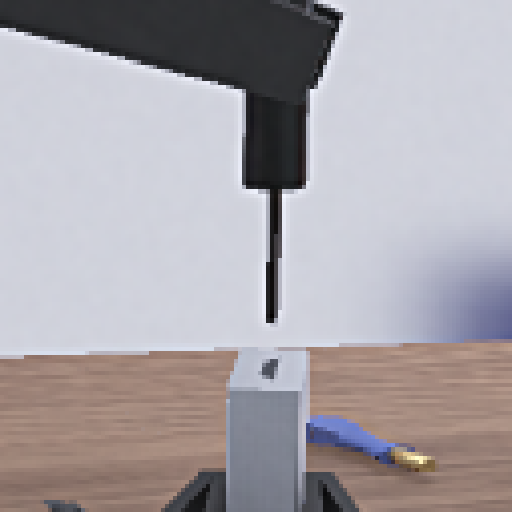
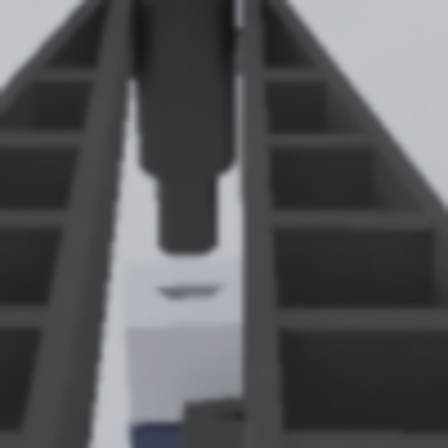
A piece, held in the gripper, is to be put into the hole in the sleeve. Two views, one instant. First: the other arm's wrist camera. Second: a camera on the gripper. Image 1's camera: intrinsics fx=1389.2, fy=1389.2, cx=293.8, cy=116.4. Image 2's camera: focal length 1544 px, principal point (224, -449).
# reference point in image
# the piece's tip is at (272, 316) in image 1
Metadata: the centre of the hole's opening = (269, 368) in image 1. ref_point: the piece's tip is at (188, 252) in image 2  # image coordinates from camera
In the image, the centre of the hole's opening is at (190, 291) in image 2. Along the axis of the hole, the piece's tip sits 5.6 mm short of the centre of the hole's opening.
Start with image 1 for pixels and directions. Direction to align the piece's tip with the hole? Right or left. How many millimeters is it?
0 mm
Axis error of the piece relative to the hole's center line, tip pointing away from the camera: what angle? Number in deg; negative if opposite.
0
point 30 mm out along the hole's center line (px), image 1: (274, 79)
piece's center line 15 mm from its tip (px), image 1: (275, 172)
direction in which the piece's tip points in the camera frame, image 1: [-0.02, 0.99, 0.14]
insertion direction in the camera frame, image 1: [-0.02, 0.99, 0.14]
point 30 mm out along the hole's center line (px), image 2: (185, 75)
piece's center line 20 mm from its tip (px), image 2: (186, 108)
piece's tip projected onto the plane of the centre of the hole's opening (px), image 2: (189, 289)
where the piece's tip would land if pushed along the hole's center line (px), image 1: (271, 368)
